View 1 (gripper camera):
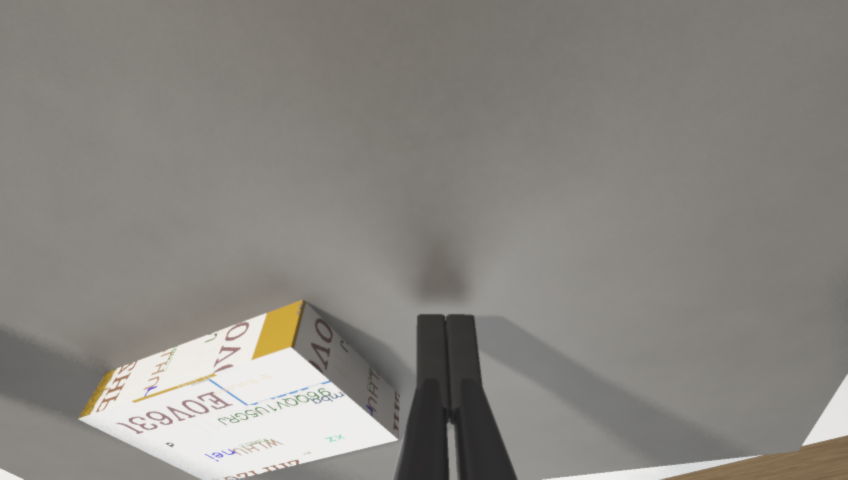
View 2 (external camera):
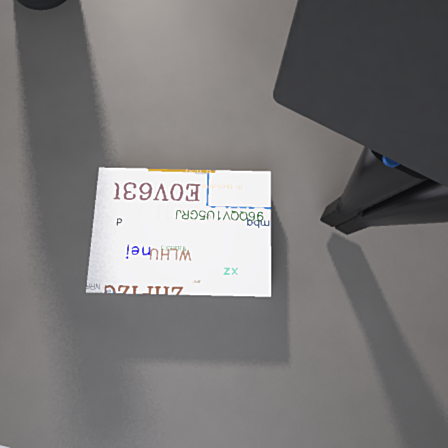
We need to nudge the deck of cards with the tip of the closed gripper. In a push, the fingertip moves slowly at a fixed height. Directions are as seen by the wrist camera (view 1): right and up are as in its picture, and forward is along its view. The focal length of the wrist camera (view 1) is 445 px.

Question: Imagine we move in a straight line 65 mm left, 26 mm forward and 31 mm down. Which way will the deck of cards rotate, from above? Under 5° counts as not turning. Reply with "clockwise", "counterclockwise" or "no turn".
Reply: no turn

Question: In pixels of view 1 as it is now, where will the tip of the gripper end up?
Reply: (277, 390)

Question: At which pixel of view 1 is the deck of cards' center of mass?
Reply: (251, 406)

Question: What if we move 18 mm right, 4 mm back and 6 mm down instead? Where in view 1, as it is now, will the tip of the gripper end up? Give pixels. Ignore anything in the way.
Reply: (500, 343)

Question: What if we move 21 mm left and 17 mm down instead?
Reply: (382, 375)

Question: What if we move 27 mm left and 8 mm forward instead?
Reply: (368, 319)

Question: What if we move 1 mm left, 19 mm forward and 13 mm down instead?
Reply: (440, 349)
